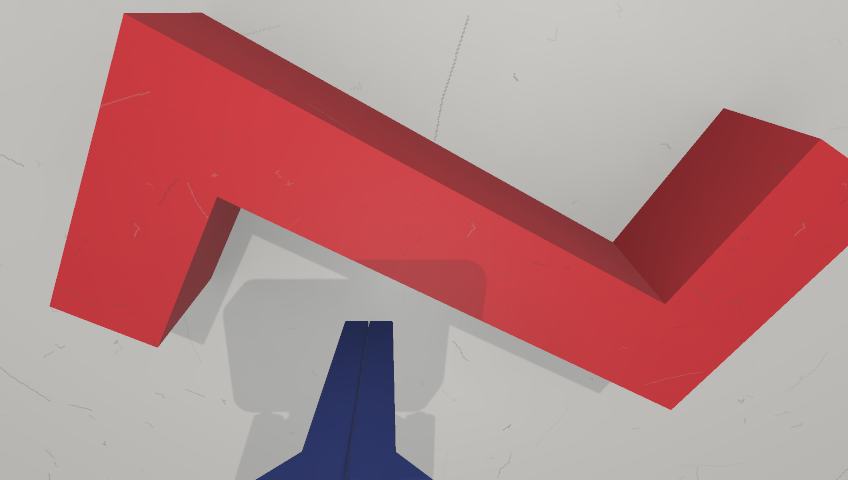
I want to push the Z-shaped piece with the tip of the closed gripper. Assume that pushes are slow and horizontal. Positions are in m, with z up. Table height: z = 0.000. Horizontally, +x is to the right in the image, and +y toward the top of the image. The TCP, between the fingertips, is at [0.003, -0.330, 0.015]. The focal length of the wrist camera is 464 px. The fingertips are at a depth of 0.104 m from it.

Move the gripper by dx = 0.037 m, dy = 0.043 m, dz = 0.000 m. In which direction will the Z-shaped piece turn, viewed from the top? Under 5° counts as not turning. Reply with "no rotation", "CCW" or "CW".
CCW
